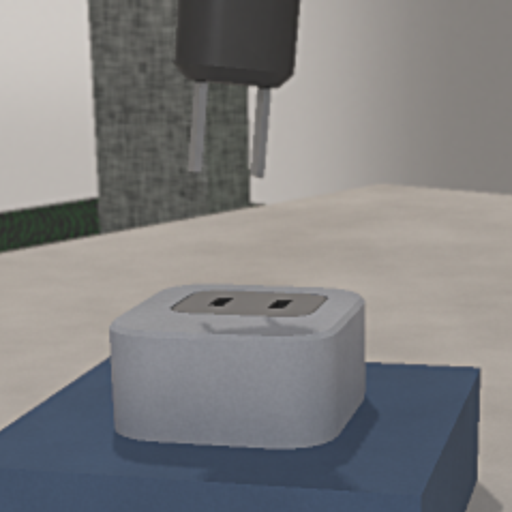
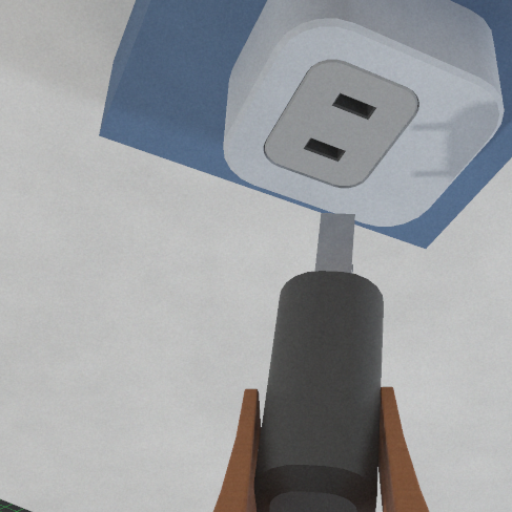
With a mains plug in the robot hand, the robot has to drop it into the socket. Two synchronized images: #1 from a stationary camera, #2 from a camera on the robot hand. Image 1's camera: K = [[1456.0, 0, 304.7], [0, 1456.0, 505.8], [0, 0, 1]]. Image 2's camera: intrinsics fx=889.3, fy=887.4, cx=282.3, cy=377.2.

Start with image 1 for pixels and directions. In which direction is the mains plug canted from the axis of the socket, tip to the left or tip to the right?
left
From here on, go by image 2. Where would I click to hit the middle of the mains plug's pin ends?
(337, 240)
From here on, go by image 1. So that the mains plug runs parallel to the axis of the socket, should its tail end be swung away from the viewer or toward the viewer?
toward
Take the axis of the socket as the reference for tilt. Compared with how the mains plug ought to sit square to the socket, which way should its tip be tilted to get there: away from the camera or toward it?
Away from the camera
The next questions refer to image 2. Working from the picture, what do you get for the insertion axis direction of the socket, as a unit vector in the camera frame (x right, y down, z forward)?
[0.03, -0.85, 0.53]
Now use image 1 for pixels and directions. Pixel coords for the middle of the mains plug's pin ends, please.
(226, 175)
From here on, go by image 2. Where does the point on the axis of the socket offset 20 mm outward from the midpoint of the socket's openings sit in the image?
(339, 202)
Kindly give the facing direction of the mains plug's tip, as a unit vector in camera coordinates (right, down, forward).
[0.10, -0.78, 0.62]
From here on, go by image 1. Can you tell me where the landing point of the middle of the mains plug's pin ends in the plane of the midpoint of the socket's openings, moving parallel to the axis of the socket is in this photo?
(229, 303)
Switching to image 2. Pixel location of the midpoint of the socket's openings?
(339, 128)
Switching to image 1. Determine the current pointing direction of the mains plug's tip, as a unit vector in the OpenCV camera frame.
[-0.09, 0.96, 0.25]
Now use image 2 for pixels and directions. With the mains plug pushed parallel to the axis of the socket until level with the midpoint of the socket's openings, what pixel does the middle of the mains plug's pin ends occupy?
(336, 144)
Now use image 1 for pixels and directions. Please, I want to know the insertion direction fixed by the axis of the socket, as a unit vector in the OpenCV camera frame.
[0.01, 0.94, 0.34]
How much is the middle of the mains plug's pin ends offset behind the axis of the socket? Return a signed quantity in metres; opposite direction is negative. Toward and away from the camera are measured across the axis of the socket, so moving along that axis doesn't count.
-0.0005
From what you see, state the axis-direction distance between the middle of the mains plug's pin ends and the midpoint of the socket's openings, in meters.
0.0260 m
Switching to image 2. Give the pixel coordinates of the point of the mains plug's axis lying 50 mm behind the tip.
(319, 459)
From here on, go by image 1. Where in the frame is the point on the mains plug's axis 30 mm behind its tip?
(237, 17)
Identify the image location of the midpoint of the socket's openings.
(250, 302)
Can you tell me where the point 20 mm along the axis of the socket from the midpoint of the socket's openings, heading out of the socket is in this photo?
(248, 204)
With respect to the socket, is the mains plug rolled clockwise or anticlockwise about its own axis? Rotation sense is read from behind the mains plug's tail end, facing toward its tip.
anticlockwise
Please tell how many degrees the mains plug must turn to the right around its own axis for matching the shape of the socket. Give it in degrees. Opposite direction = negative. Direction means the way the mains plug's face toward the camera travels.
-27.4
